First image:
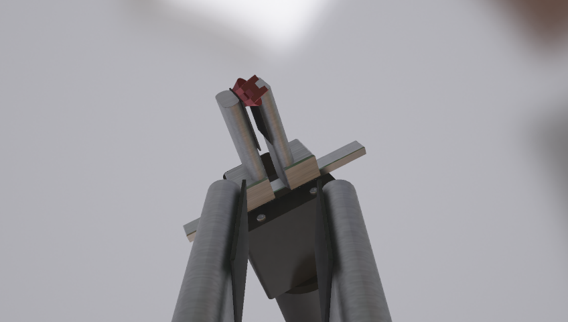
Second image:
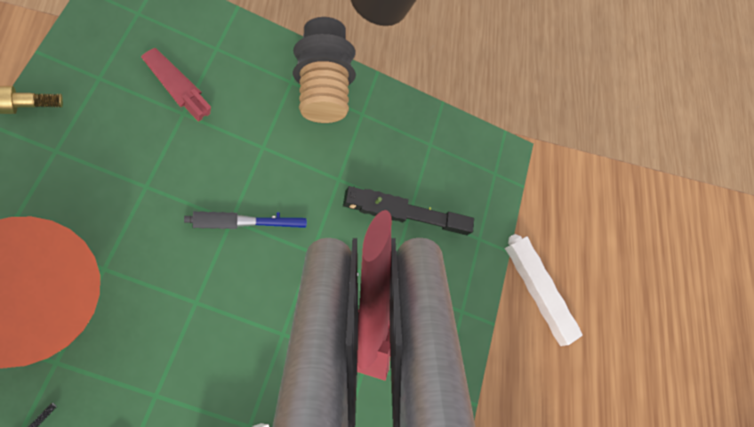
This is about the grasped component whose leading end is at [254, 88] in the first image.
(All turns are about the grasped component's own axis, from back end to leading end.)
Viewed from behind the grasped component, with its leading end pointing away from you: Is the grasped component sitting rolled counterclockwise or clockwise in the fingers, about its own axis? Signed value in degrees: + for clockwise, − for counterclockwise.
+18
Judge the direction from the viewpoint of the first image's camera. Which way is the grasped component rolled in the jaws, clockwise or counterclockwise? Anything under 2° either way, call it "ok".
counterclockwise
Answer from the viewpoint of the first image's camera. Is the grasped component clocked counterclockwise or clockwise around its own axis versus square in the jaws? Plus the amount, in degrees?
counterclockwise, 18°
